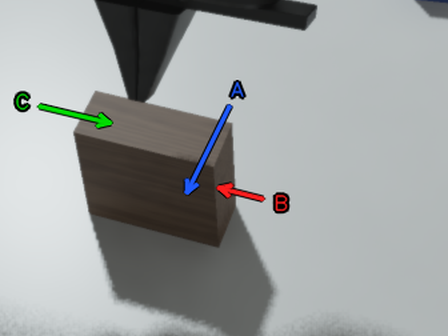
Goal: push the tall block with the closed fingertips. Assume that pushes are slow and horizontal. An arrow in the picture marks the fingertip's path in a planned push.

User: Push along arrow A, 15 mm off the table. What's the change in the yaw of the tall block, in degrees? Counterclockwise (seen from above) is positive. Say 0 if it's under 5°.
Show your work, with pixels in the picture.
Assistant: The push goes from [229, 106] to [187, 192].
In the picture, it goes mostly down.
The center of mass is at [157, 170]. Projected to the push's height, it's at [160, 191].
The push's line passes right of the center of mass.
Pushing down, right of the center of mass, turns it clockwise.
Answer: -20
